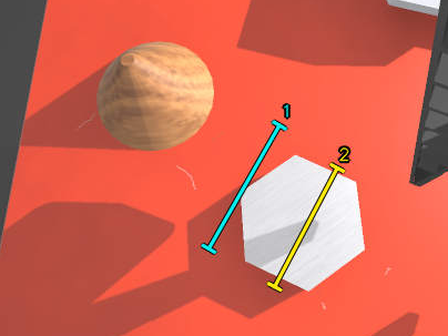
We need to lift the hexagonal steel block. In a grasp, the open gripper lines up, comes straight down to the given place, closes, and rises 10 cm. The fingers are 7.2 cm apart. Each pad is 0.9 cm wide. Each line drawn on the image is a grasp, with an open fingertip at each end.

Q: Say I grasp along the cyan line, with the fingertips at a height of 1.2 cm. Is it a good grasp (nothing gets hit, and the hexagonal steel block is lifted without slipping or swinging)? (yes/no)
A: no
